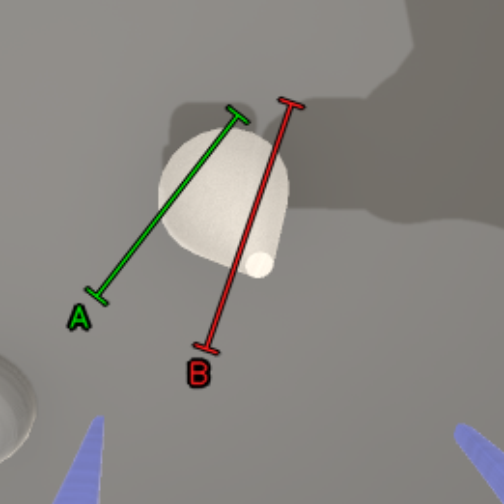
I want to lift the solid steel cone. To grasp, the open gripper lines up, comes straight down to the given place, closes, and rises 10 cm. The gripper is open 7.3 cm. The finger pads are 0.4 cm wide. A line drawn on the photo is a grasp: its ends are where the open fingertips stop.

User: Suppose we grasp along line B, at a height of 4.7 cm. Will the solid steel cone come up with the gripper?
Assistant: Yes
